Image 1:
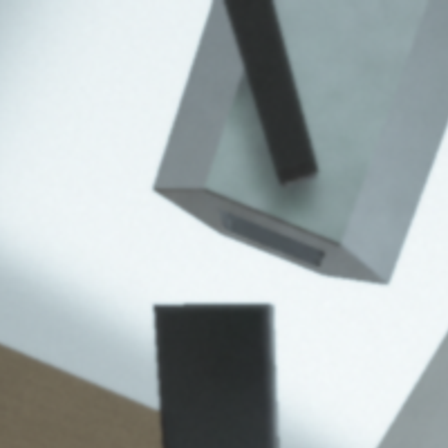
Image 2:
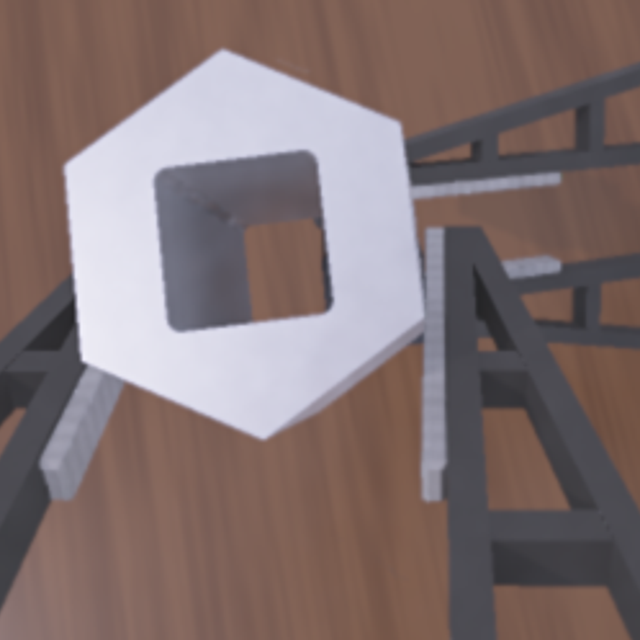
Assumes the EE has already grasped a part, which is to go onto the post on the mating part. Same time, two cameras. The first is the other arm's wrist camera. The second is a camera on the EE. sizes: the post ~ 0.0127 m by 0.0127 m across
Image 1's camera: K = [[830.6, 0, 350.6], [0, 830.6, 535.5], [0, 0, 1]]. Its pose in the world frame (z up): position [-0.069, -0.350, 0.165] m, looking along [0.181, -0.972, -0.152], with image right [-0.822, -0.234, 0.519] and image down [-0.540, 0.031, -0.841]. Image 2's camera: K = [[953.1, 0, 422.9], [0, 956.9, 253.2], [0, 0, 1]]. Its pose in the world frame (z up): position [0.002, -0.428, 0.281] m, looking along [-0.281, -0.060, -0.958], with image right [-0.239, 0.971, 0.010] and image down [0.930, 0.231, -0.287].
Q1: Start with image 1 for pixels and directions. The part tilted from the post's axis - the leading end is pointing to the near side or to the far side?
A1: near side
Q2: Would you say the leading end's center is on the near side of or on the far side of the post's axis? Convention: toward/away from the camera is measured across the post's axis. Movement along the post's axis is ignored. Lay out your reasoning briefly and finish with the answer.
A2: Image 1: leading end at (272, 240), post at (217, 304)
Image 2: leading end at (305, 276), post at (375, 300)
Let g be the gap along the axis, d the offset away from image 1's camera, and s the offset to the right in image 1
s ≈ 6.8 mm
In image 1 it looks 7.5 mm out along the axis: 1.0 g - 0.02 d = 7.5
In image 2 it looks -7.5 mm across the axis (right is positive): -1.0 d = -7.5
Solving: g = 7.6 mm, d = 7.5 mm
=> far side
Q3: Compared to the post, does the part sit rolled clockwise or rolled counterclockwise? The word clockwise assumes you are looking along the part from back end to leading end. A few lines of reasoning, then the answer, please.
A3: Across its leading end, its midline runs from (158, 193) to (381, 284)
Matched to the post, that would run from (159, 195) to (382, 283)
So it's rolled about 3° counterclockwise
=> counterclockwise
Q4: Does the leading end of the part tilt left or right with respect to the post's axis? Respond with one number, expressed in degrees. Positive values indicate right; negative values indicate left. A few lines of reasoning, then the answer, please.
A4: Leading end at (272, 240)
20 mm back along its center line: (329, 76)
If it were straight, that would be at (266, 58)
The difference has a component of 62.6 px right
At about 8.51 px/mm, that's 62.6 / 8.51 = 7.4 mm
Its back end leans asin(7.4 / 20) = 22° that way, so its leading end points left
=> -22
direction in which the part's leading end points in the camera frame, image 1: [-0.35, 0.93, 0.14]
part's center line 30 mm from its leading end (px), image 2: (256, 248)
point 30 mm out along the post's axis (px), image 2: (391, 396)
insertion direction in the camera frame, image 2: [-0.10, -0.26, 0.96]
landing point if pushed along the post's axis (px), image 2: (306, 258)
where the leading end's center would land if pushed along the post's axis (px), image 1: (274, 305)
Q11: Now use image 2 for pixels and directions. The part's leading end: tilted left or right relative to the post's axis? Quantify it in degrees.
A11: right, 5°
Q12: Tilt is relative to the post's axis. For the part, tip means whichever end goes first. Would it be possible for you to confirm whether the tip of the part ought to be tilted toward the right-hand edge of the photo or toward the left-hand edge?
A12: It ought to be tilted toward the left-hand edge.
